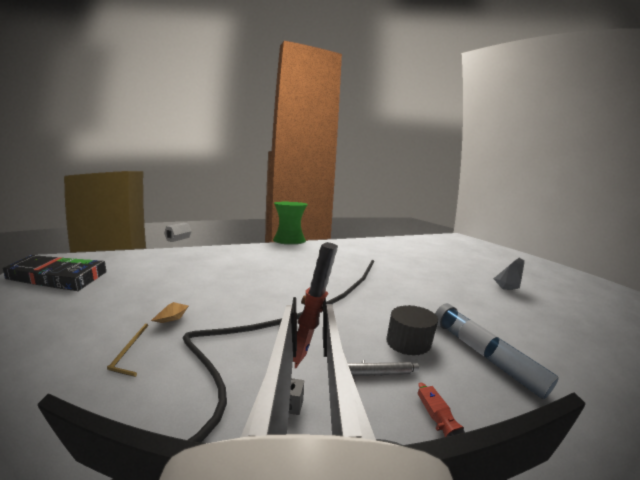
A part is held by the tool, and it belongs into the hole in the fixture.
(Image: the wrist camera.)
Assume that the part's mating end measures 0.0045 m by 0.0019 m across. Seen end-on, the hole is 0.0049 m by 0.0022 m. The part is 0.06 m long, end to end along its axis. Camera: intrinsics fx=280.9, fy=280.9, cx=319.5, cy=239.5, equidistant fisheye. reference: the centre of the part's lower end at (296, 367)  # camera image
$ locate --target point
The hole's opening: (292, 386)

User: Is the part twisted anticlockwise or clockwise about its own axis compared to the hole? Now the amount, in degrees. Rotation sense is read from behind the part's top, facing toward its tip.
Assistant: Hard to tell from this view: probably between 18 degrees clockwise and 20 degrees anticlockwise. I'd look again from closer, or from another side.
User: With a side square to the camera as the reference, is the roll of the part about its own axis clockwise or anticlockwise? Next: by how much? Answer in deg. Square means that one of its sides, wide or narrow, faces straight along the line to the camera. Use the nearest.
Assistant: Hard to tell from this view: probably between 22 degrees clockwise and 16 degrees anticlockwise. I'd look again from closer, or from another side.
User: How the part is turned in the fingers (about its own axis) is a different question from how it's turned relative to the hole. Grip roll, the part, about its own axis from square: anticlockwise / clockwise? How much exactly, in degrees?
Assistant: Can't tell exactly from this view: somewhere between 41 degrees clockwise and 3 degrees clockwise. I'd look again from closer, or from another side.
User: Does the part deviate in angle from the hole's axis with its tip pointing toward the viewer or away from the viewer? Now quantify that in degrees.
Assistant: 2 degrees away
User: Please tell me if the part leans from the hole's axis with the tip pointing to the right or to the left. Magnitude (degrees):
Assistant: 11 degrees left
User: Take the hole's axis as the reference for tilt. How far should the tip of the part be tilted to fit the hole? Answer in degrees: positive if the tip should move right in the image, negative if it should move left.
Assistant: +11°
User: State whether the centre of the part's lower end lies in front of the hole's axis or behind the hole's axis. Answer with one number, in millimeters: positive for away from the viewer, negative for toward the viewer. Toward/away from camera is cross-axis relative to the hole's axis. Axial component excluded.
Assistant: 1.3
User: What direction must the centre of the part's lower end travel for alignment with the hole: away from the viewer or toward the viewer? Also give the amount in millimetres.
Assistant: 1.3 mm toward
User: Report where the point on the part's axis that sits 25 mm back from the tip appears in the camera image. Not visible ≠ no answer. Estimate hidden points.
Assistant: (308, 323)
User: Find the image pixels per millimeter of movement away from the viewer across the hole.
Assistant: 1.4
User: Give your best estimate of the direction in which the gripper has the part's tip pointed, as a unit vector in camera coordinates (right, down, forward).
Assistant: [-0.25, 0.94, 0.24]
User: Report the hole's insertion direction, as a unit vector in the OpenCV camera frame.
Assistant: [-0.06, 0.97, 0.23]
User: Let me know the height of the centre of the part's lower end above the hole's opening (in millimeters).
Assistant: 11.5
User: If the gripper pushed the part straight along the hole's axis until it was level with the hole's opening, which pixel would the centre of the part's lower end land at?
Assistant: (295, 384)
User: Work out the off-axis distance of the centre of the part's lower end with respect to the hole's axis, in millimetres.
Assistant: 1.9
